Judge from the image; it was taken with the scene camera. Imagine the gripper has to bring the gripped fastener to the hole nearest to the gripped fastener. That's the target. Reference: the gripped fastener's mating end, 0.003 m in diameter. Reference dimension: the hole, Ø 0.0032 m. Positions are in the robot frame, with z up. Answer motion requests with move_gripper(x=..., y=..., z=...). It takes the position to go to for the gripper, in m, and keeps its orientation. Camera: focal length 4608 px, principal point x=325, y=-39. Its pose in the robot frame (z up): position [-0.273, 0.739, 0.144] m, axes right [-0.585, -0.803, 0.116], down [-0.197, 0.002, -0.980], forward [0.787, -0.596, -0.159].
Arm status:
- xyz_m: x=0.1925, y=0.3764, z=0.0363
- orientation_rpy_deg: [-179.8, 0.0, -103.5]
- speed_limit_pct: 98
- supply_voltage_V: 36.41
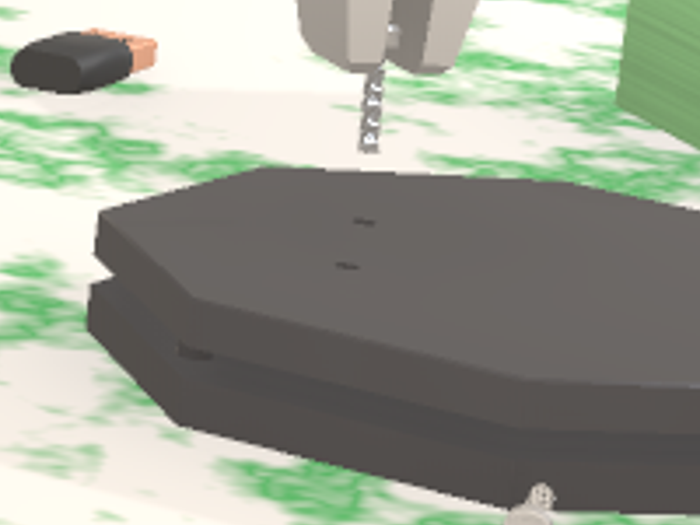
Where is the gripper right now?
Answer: x=0.1925, y=0.3764, z=0.0363
